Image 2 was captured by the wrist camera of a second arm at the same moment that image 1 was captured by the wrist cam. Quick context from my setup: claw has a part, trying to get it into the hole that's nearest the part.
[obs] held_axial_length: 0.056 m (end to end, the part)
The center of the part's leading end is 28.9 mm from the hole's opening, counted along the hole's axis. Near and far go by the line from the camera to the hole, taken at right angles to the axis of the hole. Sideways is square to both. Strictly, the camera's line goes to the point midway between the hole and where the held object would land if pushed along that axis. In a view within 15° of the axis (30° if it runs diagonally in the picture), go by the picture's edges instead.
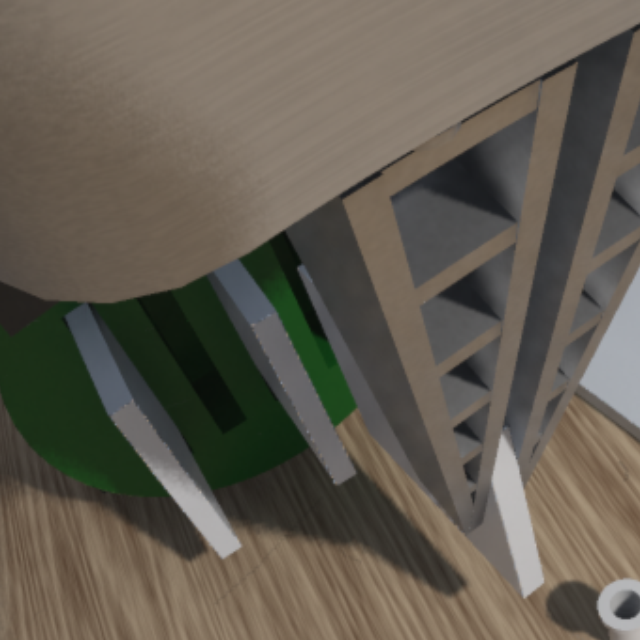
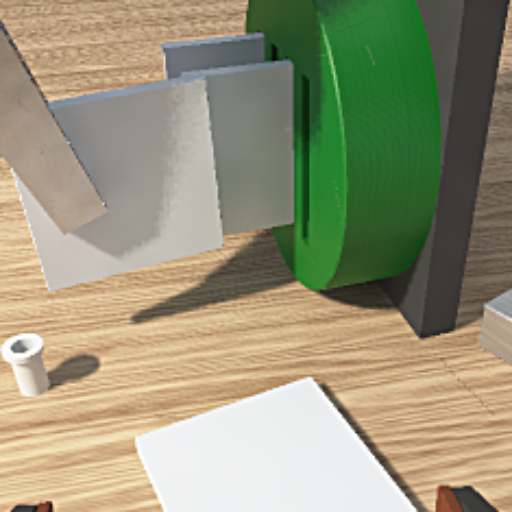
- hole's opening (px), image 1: (305, 284)
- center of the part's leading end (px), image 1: (346, 350)
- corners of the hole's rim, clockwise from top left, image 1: (250, 201), (280, 185), (352, 354), (328, 369)
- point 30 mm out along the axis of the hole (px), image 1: (364, 357)
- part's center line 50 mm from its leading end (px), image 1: (495, 500)
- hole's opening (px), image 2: (305, 166)
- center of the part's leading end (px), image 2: (212, 166)
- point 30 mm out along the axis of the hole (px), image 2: (212, 180)
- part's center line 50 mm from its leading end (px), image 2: (46, 203)
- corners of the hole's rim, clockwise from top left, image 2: (301, 72), (309, 80), (308, 248), (301, 238)
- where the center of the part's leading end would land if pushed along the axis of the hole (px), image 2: (302, 152)
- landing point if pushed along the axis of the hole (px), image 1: (291, 280)
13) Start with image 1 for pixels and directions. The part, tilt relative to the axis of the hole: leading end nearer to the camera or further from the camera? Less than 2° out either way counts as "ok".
nearer
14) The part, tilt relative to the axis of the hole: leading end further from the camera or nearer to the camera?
nearer
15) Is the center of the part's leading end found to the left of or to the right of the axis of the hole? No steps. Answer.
left
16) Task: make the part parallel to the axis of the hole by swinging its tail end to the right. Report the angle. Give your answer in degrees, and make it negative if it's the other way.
-5
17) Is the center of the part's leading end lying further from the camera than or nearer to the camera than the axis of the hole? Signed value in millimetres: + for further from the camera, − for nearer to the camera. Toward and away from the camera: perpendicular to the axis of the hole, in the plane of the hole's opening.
-4
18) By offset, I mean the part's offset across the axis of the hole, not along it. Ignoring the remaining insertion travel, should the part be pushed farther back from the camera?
Yes.
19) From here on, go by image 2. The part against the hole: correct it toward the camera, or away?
toward the camera
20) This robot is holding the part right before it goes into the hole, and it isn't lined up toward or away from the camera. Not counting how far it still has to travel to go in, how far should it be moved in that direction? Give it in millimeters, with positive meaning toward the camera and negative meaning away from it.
+1 mm
